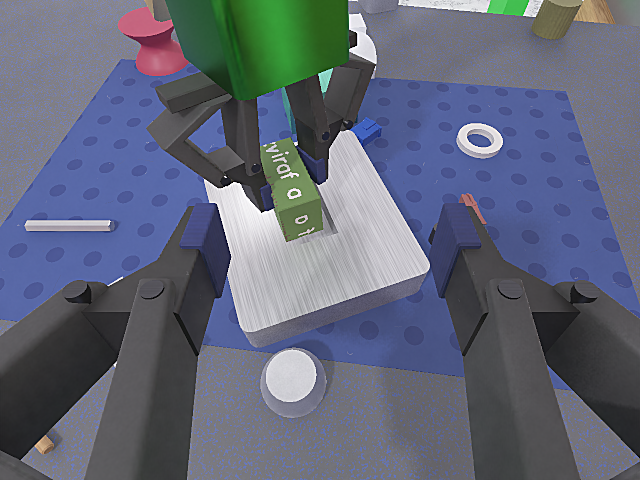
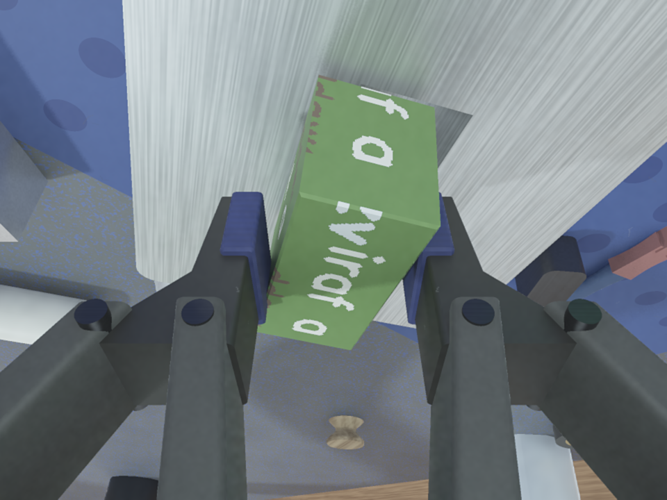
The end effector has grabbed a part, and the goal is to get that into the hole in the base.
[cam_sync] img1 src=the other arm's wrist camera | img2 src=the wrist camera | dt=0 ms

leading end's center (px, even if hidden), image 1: [291, 205]
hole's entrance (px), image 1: [306, 206]
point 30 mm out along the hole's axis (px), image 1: [303, 172]
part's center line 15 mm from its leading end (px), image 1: [288, 188]
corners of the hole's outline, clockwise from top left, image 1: [276, 183], [311, 173], [338, 232], [300, 244]
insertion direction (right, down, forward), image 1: [0.00, 0.53, 0.85]
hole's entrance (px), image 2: [374, 181]
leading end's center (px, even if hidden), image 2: [342, 176]
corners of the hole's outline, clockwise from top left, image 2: [360, 83], [473, 115], [384, 249], [301, 231]
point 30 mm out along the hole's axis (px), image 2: [374, 296]
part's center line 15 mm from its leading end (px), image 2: [336, 230]
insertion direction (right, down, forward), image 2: [0.05, -0.82, 0.57]
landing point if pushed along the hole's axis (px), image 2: [342, 167]
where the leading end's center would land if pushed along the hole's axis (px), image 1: [292, 208]
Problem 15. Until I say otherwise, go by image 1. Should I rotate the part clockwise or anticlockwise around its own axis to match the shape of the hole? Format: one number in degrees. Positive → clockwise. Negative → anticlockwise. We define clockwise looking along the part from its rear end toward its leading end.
1.3
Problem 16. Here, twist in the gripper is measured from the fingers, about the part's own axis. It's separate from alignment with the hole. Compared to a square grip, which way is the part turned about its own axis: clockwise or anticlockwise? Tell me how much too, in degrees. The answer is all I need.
15.0 deg clockwise
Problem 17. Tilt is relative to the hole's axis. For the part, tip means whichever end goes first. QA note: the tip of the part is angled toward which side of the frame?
Right
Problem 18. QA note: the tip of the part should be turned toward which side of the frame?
Left
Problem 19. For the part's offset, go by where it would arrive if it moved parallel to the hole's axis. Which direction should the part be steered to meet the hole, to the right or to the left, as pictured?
It should be steered to the right.
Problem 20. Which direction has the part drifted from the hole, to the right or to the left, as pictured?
It has drifted to the left.
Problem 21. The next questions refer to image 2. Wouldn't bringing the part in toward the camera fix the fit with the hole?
No
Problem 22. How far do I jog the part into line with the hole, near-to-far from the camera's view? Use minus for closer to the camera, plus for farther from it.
+4 mm
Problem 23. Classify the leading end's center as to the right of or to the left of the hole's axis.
left
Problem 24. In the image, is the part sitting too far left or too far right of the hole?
Left
